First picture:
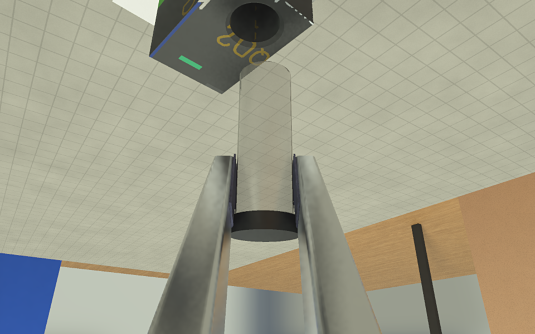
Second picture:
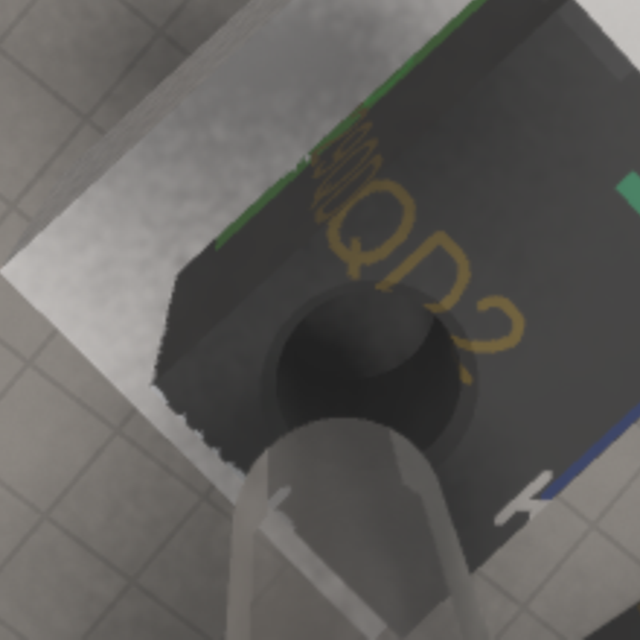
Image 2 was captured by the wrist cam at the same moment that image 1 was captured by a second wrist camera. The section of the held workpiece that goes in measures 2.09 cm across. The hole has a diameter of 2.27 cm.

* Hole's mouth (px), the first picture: [254, 26]
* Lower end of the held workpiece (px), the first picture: [265, 75]
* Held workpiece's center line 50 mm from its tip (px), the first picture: [264, 192]
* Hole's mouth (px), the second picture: [370, 387]
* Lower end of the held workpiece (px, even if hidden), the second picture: [339, 521]
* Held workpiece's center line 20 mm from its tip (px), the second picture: [352, 619]
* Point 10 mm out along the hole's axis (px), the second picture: [375, 424]
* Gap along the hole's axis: 0.0289 m
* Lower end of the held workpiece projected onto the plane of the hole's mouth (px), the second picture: [329, 396]
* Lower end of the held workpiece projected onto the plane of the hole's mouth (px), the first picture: [265, 24]

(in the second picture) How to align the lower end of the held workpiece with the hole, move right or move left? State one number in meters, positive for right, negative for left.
0.0049

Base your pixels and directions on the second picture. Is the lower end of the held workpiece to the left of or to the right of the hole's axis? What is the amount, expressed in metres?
Left, 0.0049 m

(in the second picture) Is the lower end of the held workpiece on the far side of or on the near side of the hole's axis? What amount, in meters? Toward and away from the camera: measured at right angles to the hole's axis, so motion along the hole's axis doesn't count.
Far side, 0.0005 m

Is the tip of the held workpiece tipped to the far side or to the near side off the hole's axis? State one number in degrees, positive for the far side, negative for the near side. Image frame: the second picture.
6

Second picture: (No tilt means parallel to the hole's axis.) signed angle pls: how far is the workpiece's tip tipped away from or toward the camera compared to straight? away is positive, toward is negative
+6°

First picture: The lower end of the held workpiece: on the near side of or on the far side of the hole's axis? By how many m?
Near side, 0.0015 m

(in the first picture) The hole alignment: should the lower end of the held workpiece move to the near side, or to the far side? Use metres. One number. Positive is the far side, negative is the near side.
0.0015

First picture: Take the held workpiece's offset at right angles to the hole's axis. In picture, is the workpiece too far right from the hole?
Yes

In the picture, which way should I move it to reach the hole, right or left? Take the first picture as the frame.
left
